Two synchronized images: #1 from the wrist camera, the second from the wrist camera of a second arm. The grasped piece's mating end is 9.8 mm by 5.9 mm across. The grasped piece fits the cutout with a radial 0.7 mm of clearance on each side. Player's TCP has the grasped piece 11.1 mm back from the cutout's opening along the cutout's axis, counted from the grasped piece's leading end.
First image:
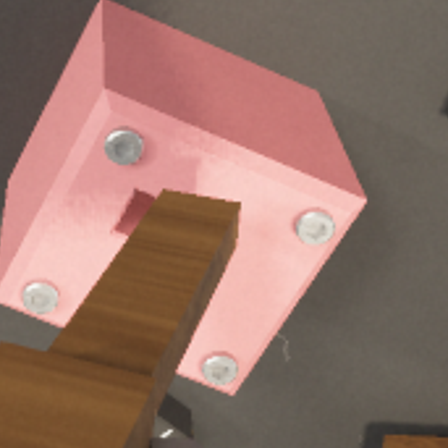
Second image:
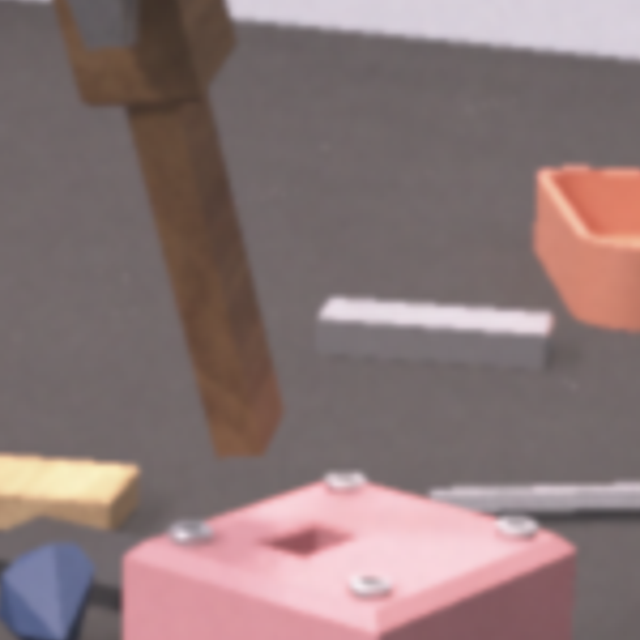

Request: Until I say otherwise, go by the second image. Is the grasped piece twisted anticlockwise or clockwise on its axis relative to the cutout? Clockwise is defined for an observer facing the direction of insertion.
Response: Anticlockwise
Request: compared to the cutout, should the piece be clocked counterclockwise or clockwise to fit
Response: clockwise
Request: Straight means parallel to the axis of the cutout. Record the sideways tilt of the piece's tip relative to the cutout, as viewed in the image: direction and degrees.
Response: Right, 12°
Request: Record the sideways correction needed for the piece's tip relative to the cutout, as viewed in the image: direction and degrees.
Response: Left, 12°
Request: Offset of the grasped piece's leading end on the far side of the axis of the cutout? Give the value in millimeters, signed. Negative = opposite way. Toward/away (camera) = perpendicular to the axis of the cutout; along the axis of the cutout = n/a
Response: 5.9
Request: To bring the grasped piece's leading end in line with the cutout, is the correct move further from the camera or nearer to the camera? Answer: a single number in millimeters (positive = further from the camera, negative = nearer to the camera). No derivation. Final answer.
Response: -5.9
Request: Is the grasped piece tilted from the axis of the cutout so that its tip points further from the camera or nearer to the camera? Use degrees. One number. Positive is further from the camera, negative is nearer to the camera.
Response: 16
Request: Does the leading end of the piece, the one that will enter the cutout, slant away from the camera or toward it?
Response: away
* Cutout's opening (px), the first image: (161, 227)
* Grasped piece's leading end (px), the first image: (199, 217)
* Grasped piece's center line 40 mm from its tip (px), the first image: (101, 383)
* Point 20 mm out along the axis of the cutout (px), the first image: (172, 317)
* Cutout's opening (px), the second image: (310, 538)
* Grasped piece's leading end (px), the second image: (250, 434)
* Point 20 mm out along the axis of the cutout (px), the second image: (314, 378)
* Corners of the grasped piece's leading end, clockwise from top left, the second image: (238, 413), (284, 412), (263, 457), (216, 457)
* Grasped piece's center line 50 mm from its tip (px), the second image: (155, 52)
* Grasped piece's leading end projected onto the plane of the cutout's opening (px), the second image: (249, 521)
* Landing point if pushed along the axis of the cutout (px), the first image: (192, 173)
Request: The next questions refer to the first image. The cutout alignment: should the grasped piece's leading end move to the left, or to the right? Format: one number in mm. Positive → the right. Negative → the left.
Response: -5.1
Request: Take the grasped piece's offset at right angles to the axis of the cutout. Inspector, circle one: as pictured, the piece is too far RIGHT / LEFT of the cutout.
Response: Right
